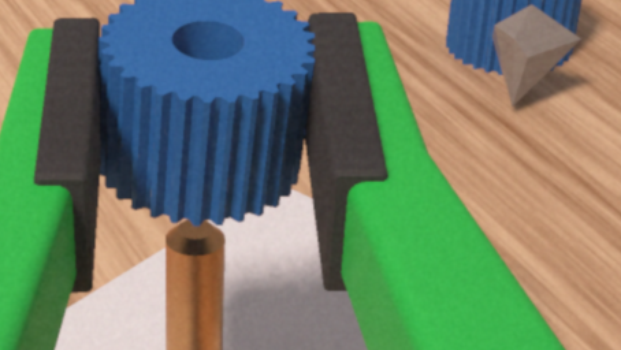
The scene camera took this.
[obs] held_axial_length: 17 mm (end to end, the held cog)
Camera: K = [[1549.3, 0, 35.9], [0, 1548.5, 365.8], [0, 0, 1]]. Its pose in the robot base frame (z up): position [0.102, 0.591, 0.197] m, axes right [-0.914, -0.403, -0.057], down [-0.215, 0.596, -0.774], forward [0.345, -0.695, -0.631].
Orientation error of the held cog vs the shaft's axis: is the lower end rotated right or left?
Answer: left
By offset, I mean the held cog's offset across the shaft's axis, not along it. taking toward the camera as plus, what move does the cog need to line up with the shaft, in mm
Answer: -8 mm
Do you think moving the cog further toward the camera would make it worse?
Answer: Yes
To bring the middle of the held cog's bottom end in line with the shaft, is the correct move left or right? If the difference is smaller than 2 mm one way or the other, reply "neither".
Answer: neither
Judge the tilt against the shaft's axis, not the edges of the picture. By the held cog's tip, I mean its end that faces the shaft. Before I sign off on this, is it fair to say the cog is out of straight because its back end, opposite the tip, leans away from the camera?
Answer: No
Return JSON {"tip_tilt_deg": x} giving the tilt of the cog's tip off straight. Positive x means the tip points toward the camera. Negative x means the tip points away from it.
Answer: {"tip_tilt_deg": -5}
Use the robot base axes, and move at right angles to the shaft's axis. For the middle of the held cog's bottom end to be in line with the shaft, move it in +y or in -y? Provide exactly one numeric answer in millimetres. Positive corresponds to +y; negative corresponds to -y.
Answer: -7
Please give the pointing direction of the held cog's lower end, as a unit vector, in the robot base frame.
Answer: [0.08, -0.06, -0.99]
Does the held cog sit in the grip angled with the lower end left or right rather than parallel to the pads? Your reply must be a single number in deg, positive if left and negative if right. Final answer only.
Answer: 3
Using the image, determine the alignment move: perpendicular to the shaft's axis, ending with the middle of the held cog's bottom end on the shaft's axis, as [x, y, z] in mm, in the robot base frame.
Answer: [2.7, -7.3, 0.0]
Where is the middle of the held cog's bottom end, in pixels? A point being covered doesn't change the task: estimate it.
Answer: x=197, y=162
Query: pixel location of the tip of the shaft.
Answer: x=195, y=228
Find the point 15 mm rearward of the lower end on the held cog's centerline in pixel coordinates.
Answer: x=206, y=57
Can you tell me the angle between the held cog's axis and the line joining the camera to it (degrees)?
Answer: 53°
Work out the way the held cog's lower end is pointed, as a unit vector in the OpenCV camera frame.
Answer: [0.00, 0.72, 0.70]
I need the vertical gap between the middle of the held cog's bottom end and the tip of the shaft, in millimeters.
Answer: 15 mm
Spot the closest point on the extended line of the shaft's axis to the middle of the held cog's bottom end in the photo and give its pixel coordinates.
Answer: x=196, y=129
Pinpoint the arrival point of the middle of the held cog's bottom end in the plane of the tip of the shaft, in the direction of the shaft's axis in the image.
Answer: x=196, y=262
